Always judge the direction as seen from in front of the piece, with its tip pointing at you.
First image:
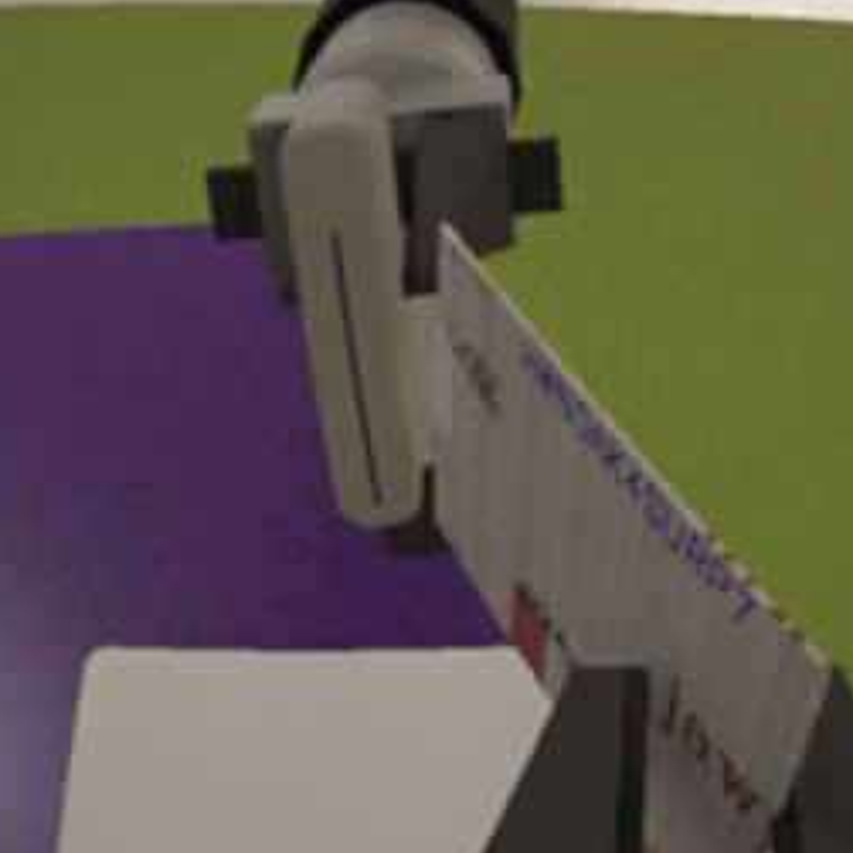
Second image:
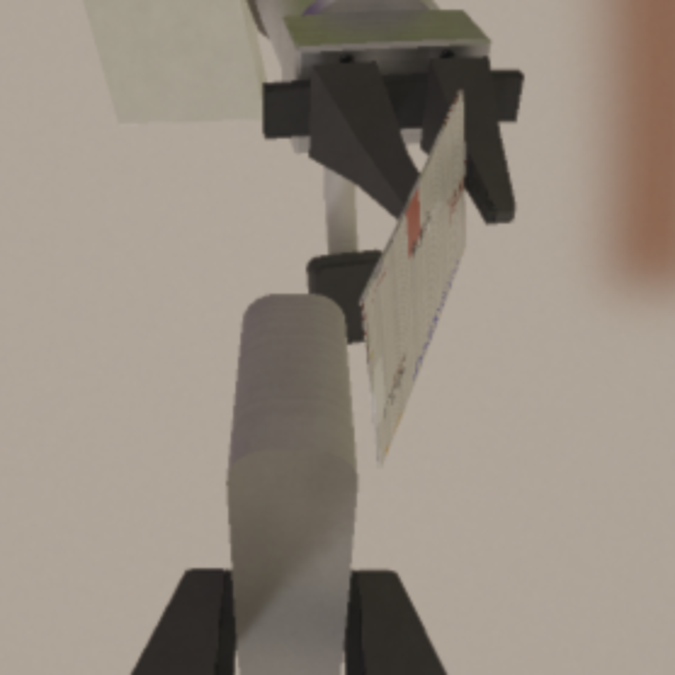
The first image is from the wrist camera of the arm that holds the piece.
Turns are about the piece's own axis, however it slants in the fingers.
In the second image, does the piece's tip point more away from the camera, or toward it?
Toward
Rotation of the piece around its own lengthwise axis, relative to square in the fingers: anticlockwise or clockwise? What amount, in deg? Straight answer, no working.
10° anticlockwise
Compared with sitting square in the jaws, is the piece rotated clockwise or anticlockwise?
Anticlockwise
